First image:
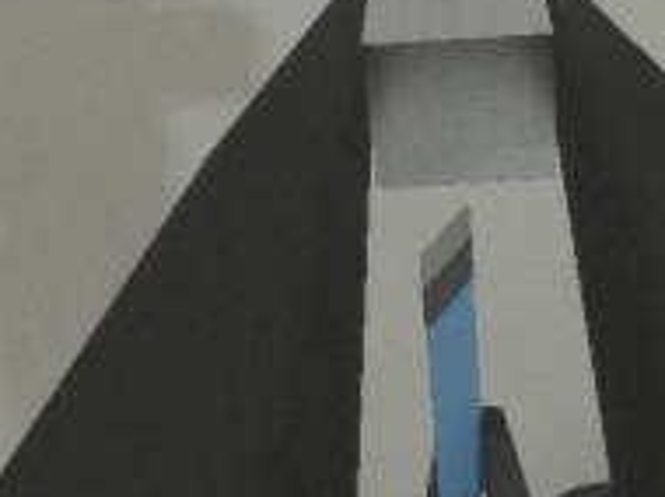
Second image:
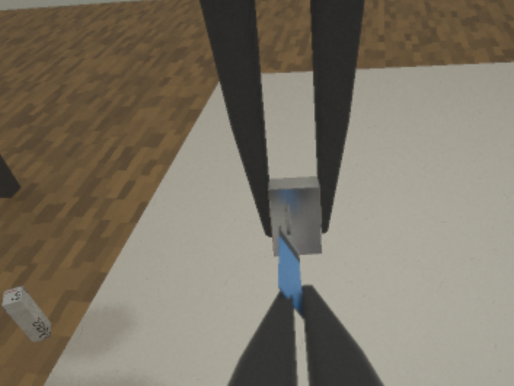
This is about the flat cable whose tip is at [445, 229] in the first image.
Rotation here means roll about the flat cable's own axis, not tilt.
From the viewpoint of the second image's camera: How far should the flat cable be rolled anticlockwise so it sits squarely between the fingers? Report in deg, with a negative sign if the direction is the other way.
-31
